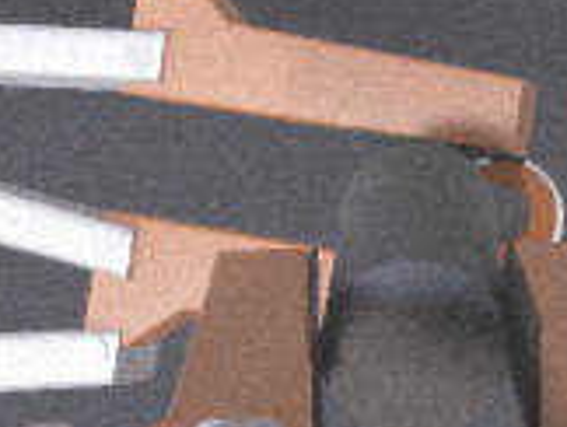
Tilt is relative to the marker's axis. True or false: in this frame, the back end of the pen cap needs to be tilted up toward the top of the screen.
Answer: True
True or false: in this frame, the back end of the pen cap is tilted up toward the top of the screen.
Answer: False
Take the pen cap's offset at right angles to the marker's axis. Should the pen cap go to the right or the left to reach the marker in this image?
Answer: The right
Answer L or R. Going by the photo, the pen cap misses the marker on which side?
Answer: L
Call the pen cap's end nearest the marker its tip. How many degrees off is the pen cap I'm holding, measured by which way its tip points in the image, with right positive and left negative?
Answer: -2°
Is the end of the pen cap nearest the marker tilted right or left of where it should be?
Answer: left
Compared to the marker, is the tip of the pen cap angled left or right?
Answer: Left.
